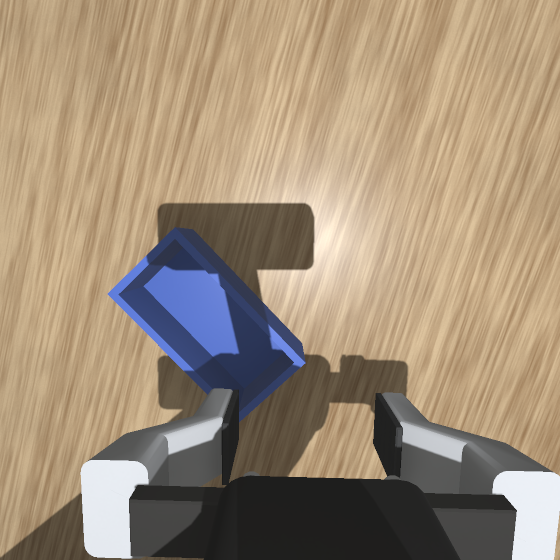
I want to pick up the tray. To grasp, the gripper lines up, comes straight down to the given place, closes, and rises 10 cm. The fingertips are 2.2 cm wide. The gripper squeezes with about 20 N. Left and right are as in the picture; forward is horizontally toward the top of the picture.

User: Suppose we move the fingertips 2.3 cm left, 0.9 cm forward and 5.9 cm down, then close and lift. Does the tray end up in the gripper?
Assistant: No
